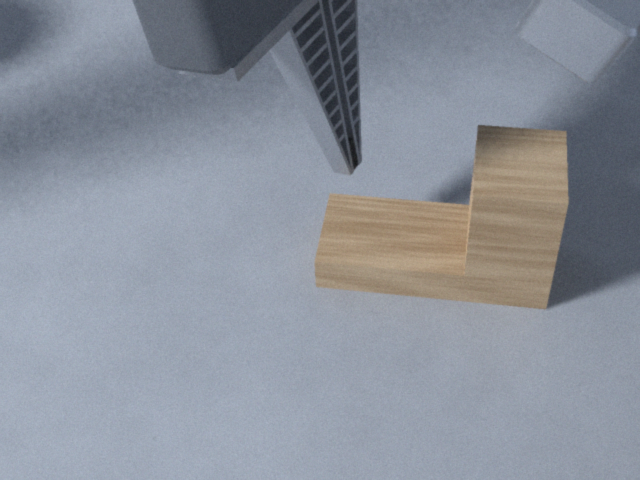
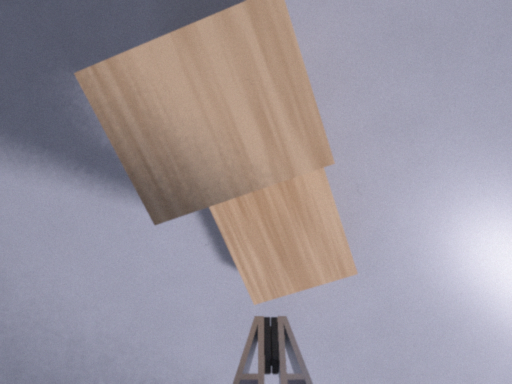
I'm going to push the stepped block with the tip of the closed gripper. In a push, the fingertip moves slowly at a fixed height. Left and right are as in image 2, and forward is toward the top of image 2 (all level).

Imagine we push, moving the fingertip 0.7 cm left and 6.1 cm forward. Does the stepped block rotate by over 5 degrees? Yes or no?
No

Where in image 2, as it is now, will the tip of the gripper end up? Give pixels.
(246, 134)

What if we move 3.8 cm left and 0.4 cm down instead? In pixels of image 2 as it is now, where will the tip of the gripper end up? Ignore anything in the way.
(154, 315)
